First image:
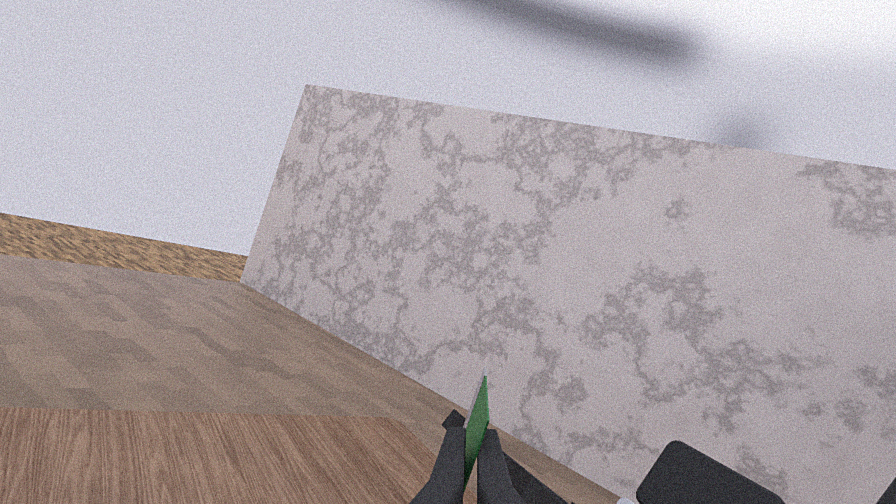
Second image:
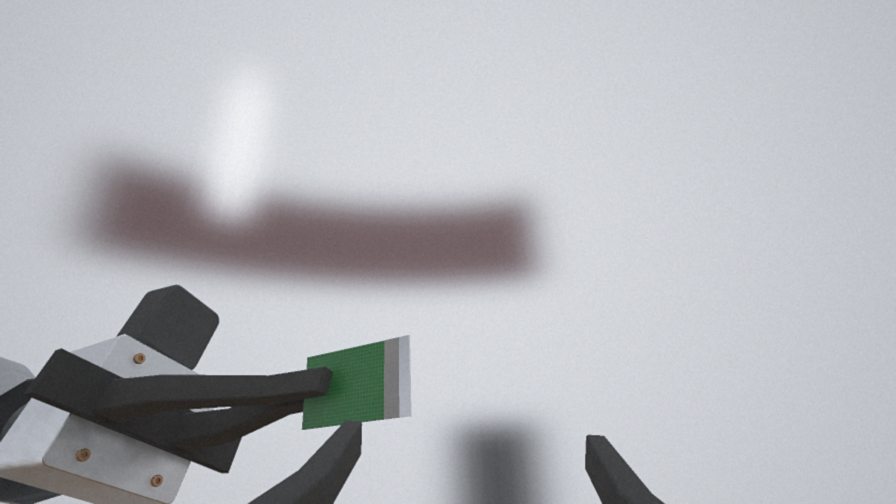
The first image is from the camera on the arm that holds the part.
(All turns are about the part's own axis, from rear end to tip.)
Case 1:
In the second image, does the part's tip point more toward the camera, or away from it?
Toward
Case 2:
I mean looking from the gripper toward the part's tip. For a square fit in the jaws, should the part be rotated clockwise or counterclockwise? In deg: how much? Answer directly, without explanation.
17 degrees counterclockwise
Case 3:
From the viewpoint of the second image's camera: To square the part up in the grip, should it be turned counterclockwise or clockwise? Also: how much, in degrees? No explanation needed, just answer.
17 degrees clockwise
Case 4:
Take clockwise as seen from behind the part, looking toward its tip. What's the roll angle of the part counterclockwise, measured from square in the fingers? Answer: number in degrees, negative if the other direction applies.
-17
